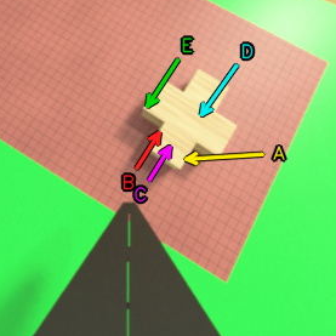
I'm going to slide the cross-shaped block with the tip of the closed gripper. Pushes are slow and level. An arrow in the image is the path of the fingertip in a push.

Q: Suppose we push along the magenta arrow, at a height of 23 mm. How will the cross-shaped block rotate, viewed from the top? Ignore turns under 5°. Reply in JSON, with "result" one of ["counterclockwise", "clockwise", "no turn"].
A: {"result": "no turn"}

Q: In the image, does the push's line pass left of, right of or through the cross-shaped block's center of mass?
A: Through it

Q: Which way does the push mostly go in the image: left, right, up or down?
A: up

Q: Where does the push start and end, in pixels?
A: From [149, 179] to [169, 147]
